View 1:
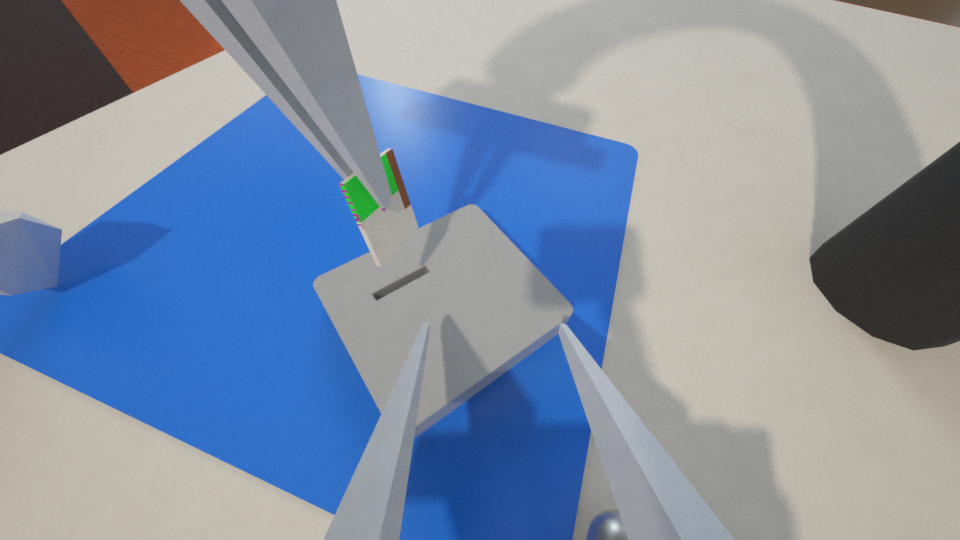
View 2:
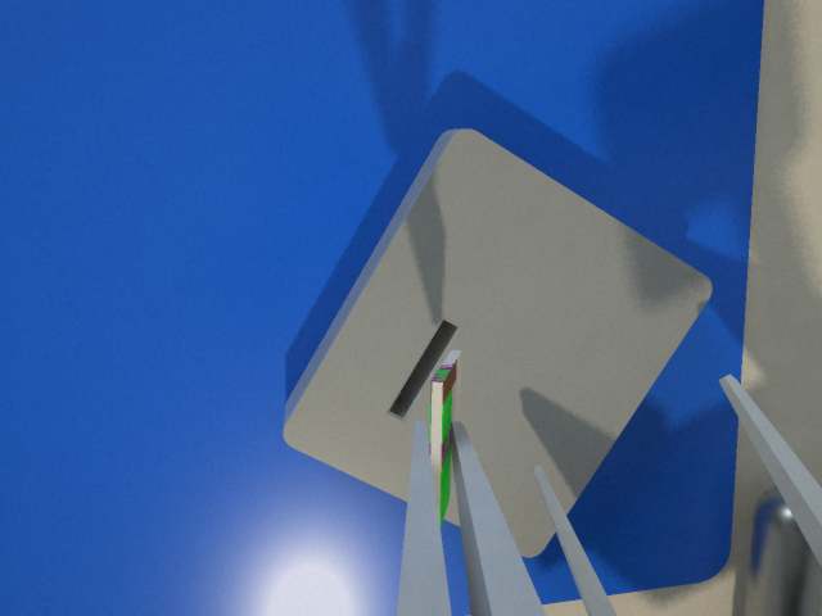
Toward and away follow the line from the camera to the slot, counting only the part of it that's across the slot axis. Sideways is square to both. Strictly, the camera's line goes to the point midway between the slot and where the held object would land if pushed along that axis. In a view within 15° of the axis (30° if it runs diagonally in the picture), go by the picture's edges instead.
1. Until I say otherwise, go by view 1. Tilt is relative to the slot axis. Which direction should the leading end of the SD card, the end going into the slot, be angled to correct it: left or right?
left
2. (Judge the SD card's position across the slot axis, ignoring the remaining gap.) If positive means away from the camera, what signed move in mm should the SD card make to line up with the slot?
+1 mm
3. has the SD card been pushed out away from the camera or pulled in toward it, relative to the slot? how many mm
pulled in toward the camera, 1 mm
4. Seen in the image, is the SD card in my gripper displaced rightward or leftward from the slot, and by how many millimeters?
Rightward, 2 mm
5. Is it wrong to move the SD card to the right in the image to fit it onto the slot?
Yes
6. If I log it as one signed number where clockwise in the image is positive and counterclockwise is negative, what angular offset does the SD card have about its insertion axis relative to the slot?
-30°
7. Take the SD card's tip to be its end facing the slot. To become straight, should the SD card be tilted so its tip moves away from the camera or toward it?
It should be tilted so its tip moves away from the camera.
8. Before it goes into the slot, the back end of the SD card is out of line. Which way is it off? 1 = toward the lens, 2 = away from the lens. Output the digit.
2
